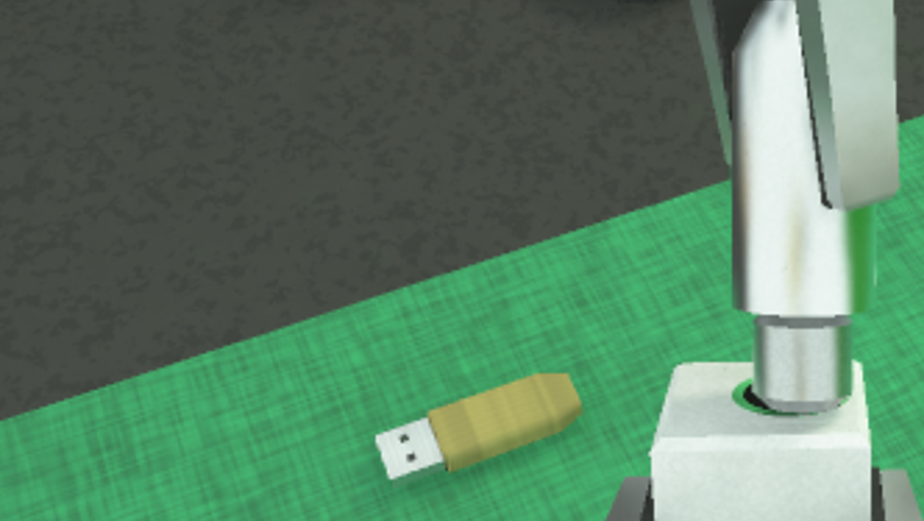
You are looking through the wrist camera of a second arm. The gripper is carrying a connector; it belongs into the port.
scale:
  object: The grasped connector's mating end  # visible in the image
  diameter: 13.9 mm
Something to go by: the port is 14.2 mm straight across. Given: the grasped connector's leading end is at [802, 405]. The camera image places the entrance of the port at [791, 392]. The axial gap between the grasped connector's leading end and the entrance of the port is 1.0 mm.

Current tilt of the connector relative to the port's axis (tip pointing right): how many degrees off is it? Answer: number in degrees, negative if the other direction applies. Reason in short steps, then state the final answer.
Tip at [802, 405]
30 mm back along its center line: [804, 189]
If it were straight, that would be at [797, 194]
The difference has a component of 7.5 px right
At about 7.46 px/mm, that's 7.5 / 7.46 = 1.0 mm
Its rear end leans asin(1.0 / 30) = 2° that way, so its tip points left
=> -2
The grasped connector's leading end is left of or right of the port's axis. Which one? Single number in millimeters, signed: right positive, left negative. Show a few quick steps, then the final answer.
Tip at [802, 405], port at [791, 392]
Gap along the axis ≈ 1.0 mm
Pushed straight in, it lands at [802, 411]
Its miss has a component of 10.4 px right
Scale that way ≈ 7.02 px/mm
Offset = 10.4 / 7.02 = 1.5 mm
=> 1.5
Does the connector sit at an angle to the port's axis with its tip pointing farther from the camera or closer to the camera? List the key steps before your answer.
If it were straight, the connector would be seen about 67° from end-on
It's seen about 77° from end-on
Its rear end leans 77 - 67 = 10° farther from the camera, so its tip points closer to the camera
=> Closer
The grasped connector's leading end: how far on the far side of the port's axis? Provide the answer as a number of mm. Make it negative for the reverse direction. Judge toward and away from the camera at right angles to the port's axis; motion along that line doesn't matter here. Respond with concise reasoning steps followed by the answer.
Tip at [802, 405], port at [791, 392]
Gap along the axis ≈ 1.0 mm
Pushed straight in, it lands at [802, 411]
Its miss has a component of 19.5 px closer to the camera
Scale that way ≈ 2.71 px/mm
Offset = 19.5 / 2.71 = 7.2 mm
=> -7.2
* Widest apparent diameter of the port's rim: 98 px
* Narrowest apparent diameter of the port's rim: 37 px
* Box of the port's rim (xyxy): [743, 374, 840, 411]
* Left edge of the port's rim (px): [742, 394]
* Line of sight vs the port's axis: 68°
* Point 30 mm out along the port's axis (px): [786, 190]
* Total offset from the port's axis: 7.3 mm
